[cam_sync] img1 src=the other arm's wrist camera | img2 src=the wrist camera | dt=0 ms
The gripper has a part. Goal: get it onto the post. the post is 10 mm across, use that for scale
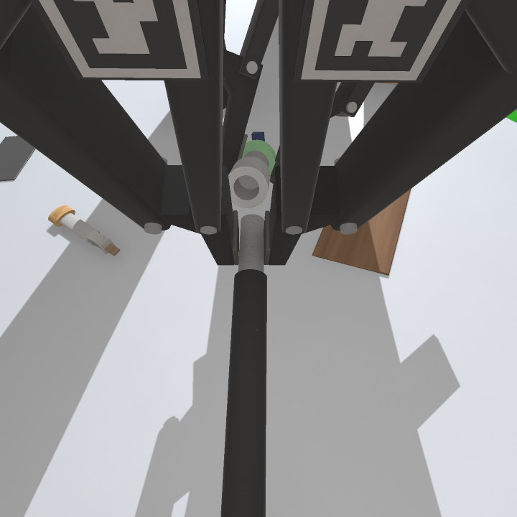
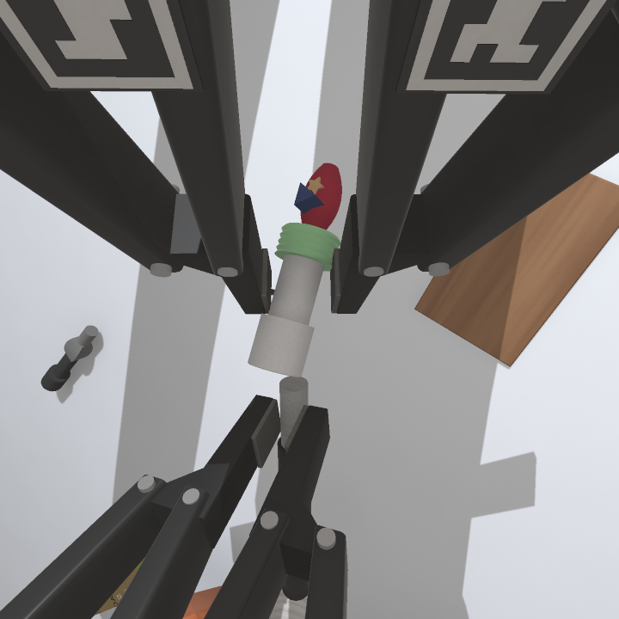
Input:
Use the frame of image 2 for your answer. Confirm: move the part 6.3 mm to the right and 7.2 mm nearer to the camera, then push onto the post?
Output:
No. That move goes the wrong way. Tilt the part's tail end 16.7° to the left and 27.2° nearer to the camera, pivoting on its leading end. Move the part 6.3 mm to the right and 7.2 mm further from the camera. Then guide it straight on.
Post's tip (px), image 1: (252, 221)
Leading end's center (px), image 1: (246, 188)
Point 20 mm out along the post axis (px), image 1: (253, 184)
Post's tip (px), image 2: (293, 383)
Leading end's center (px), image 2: (274, 370)
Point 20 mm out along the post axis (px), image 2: (293, 331)
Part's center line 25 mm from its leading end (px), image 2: (295, 295)
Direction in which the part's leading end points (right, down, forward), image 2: [-0.26, 0.96, -0.08]
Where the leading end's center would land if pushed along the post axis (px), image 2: (275, 396)
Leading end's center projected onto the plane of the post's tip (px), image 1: (245, 207)
